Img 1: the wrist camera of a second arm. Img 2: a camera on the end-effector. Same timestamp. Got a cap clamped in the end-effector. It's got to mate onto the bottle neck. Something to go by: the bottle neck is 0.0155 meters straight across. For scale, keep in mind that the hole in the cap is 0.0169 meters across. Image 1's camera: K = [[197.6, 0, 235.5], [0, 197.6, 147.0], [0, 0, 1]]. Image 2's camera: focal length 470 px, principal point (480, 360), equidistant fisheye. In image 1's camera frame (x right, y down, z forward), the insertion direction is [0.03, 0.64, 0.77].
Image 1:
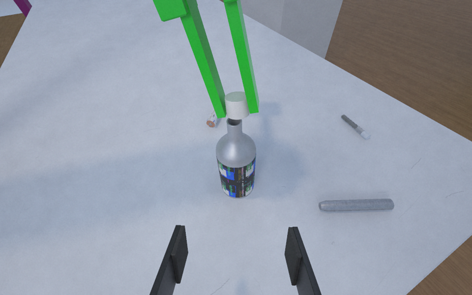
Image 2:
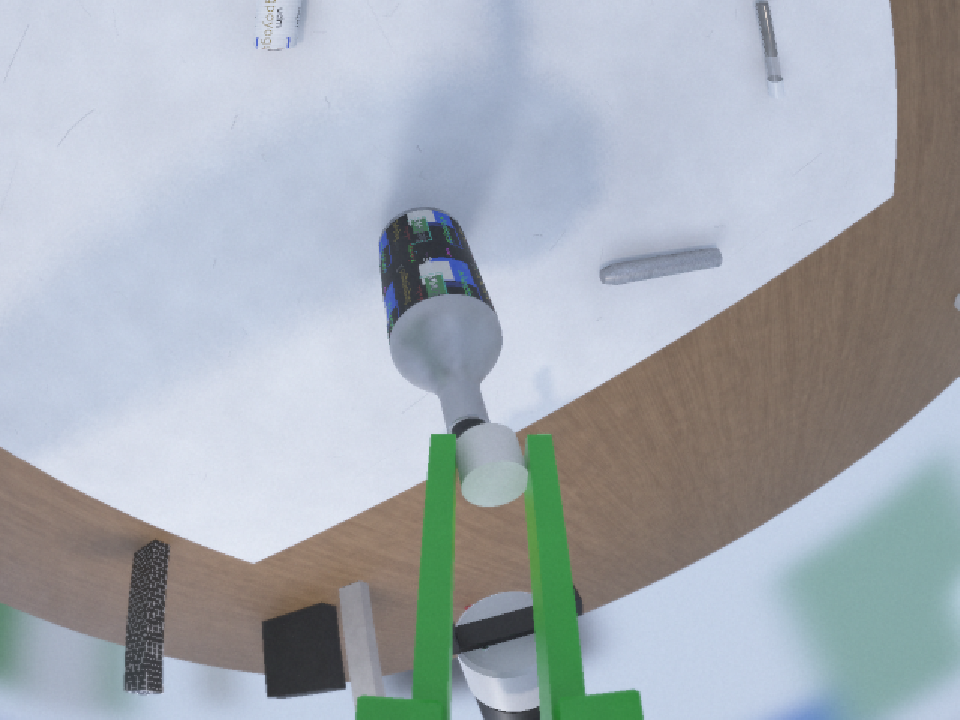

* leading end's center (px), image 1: (238, 113)
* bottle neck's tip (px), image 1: (234, 120)
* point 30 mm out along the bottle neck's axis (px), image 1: (232, 95)
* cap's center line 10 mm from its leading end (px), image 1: (237, 104)
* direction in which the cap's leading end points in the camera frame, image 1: [0.08, 0.78, 0.63]
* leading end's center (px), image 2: (485, 446)
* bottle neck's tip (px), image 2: (468, 429)
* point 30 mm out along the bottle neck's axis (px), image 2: (489, 503)
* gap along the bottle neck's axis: 8.6 mm
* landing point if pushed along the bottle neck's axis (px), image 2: (480, 426)
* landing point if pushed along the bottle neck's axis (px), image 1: (238, 120)
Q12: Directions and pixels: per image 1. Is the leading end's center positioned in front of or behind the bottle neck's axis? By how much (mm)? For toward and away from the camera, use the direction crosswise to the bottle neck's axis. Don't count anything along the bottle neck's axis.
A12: 0.0 mm
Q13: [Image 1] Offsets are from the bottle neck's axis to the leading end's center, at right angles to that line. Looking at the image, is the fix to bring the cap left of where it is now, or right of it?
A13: The fix is to bring it left.
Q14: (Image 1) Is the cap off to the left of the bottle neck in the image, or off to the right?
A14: It's off to the right.
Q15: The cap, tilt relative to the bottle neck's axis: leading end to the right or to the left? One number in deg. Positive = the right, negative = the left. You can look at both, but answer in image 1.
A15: 2.2
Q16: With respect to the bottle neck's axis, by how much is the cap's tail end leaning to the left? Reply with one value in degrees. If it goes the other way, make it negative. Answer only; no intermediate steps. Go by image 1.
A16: 2.2
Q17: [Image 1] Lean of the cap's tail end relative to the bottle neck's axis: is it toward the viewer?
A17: no
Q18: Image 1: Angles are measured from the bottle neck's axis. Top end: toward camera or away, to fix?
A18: toward
